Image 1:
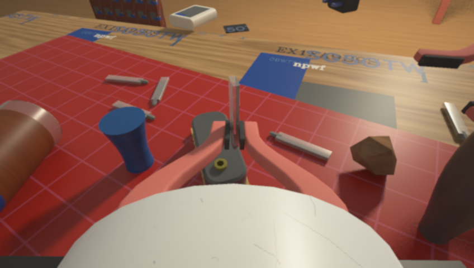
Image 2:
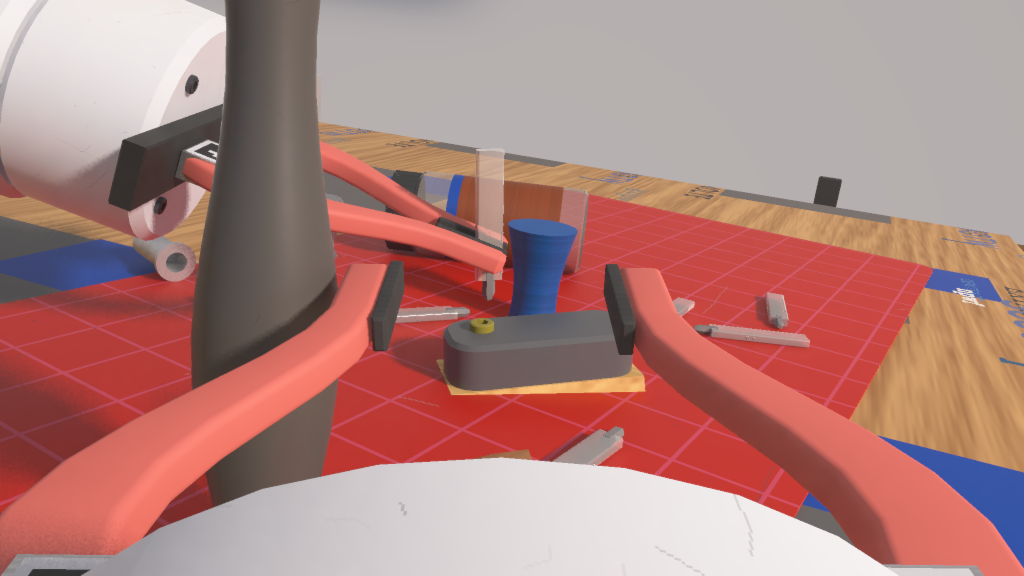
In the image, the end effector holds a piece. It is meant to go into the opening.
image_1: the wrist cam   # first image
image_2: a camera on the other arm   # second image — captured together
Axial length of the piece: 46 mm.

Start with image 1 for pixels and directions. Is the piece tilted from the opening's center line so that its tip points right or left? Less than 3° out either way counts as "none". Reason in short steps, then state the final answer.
Tip at (234, 148)
30 mm back along its center line: (234, 107)
If it were straight, that would be at (233, 107)
The difference has a component of 0.4 px right
At about 2.09 px/mm, that's 0.4 / 2.09 = 0.2 mm
Its back end leans asin(0.2 / 30) = 0° that way
Final answer: none
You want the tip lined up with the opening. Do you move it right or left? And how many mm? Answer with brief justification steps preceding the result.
Tip at (234, 148), opening at (220, 163)
Gap along the axis ≈ 10.8 mm
Pushed straight in, it lands at (235, 159)
Its miss has a component of 15.1 px right
Scale that way ≈ 1.71 px/mm
Offset = 15.1 / 1.71 = 8.8 mm
Final answer: 8.8 mm left
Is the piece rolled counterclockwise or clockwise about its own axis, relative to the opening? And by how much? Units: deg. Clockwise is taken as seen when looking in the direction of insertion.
Hard to tell from this view: probably between 21° clockwise and 14° counterclockwise. A closer look or another angle would help.
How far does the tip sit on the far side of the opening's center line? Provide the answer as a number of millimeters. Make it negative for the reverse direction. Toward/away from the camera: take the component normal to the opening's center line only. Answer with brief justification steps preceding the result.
Image 1: tip at (234, 148), opening at (220, 163)
Image 2: tip at (488, 299), opening at (481, 321)
Let g be the gap along the axis, d the offset away from image 1's camera, and s the offset to the right in image 1
s ≈ 8.8 mm
In image 1 it looks 7.6 mm out along the axis: 0.6 g + 0.8 d - 0.04 s = 7.6
In image 2 it looks 6.9 mm out along the axis: 0.93 g + 0.01 d - 0.36 s = 6.9
Solving: g = 10.8 mm, d = 1.8 mm
Final answer: 1.8
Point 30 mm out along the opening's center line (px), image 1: (217, 127)
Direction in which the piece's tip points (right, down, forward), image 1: [0.00, 0.70, 0.72]
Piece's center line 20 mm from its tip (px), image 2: (489, 235)
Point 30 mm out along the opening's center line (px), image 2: (482, 230)
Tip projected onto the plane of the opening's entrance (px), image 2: (488, 332)
